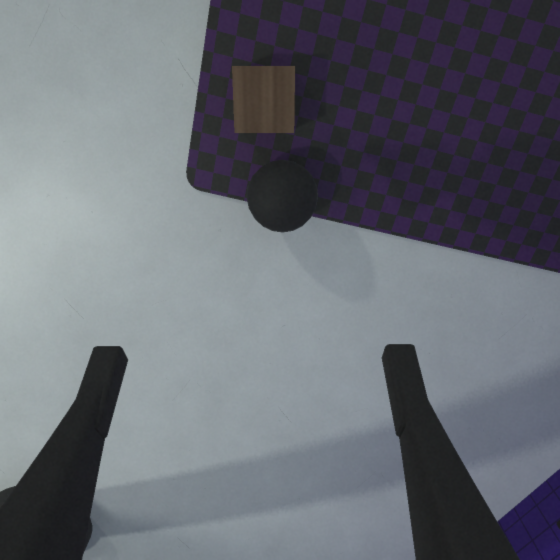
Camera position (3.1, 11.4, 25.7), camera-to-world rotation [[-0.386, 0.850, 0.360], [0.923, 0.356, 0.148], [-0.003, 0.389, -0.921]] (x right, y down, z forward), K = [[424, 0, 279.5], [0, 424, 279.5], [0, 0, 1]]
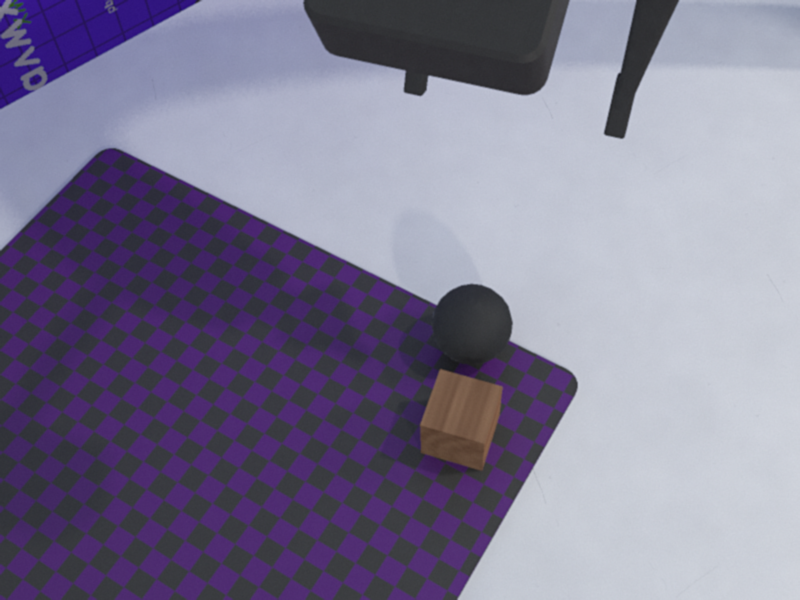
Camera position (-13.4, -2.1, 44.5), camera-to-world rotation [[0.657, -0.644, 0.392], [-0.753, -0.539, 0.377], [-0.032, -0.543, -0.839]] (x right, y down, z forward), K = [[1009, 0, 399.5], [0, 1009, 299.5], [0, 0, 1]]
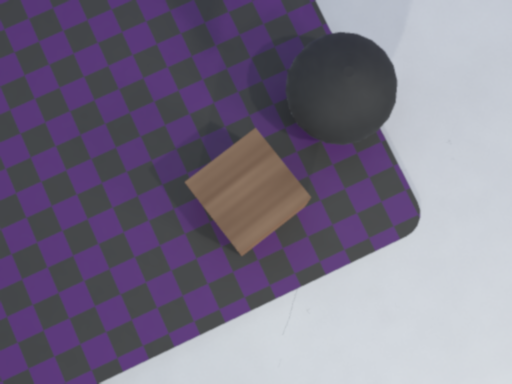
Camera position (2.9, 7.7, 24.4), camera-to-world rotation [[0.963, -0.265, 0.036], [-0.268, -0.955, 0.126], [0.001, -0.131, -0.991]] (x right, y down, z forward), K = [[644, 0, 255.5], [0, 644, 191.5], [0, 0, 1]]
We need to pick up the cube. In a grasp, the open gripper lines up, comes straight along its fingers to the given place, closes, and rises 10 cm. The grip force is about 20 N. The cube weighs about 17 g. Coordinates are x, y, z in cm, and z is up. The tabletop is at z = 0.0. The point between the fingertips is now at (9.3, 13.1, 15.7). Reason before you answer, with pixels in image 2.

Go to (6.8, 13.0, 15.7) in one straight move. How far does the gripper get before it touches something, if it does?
Path of the gripper's tip: (512, 112) to (474, 152)
Height above the table: 15.7 cm to 15.7 cm
Nothing is in the way.
Answer: All the way
